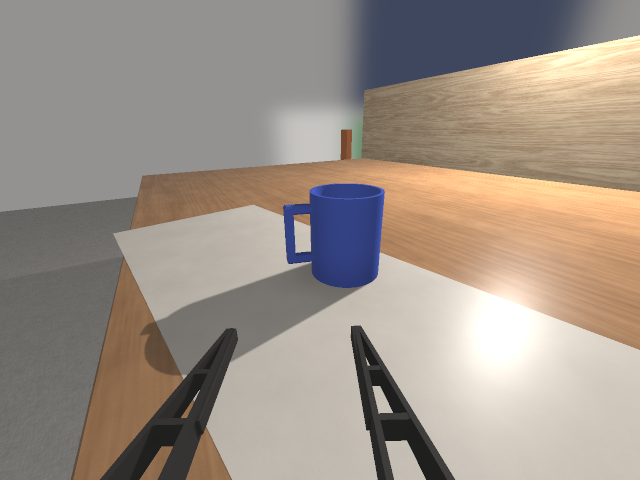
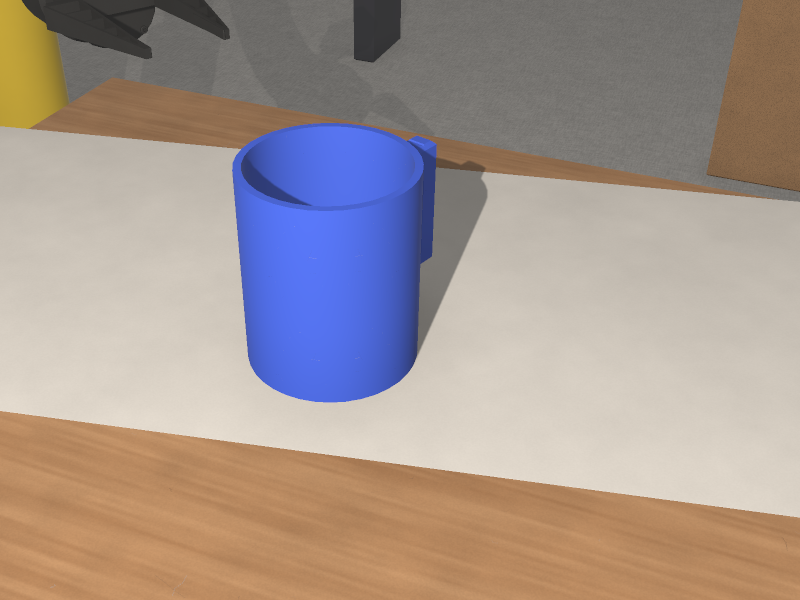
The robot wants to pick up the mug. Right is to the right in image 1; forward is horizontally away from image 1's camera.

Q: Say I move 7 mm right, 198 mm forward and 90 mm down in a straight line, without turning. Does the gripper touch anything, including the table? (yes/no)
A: yes
